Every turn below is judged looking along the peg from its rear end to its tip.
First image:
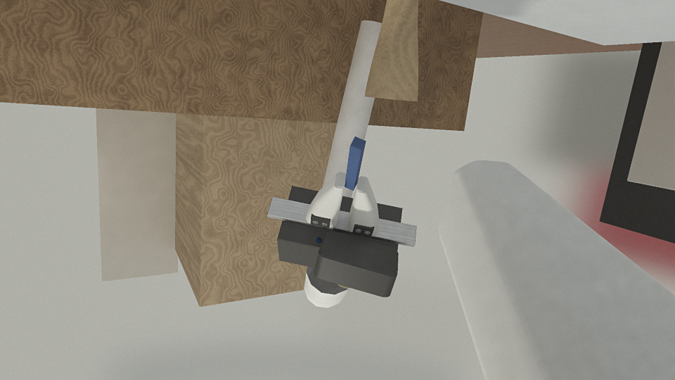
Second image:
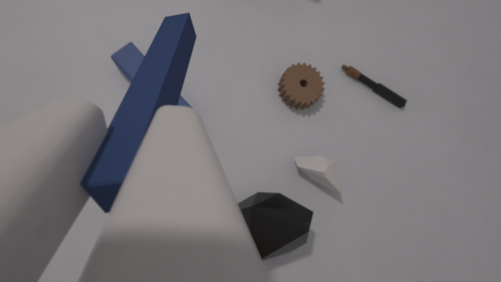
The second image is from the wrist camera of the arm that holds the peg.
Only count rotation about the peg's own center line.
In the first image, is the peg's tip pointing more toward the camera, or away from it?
Toward
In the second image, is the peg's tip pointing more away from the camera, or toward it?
Away
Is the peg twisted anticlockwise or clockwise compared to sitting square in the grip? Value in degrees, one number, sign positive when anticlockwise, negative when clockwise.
14
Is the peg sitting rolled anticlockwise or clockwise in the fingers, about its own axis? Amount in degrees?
Anticlockwise, 14°
